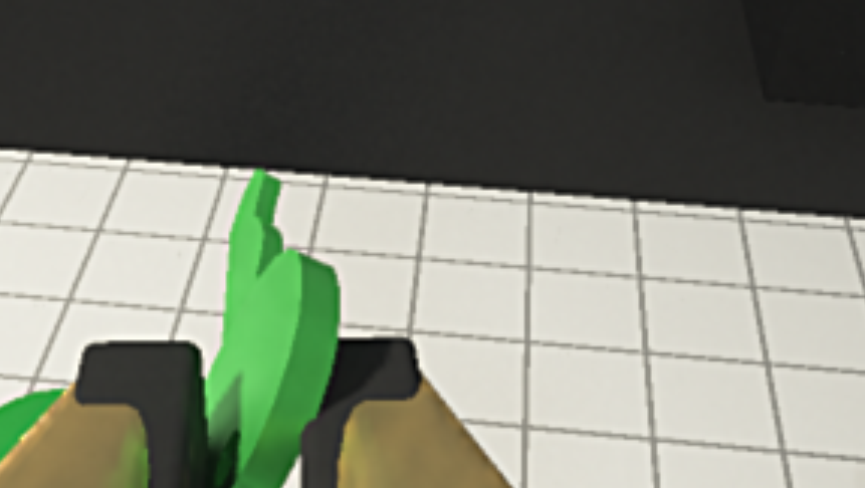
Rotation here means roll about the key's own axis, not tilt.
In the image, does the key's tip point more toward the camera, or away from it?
away
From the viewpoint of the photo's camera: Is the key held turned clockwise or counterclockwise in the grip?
clockwise
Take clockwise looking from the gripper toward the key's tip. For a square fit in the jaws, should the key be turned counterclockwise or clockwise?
counterclockwise
